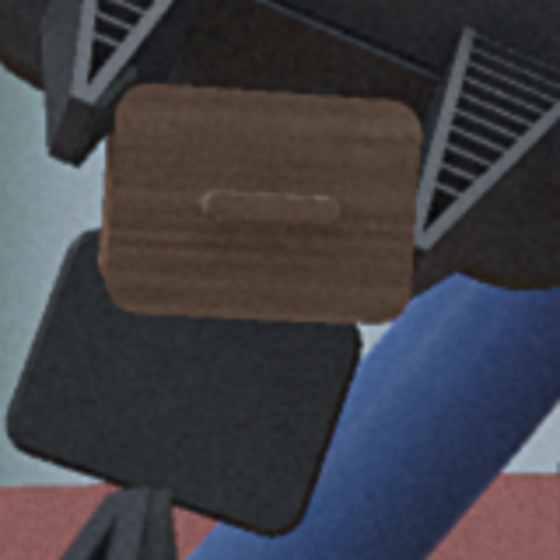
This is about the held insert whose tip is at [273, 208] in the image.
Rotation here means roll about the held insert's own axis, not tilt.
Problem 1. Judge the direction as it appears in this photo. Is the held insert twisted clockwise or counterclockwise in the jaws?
counterclockwise
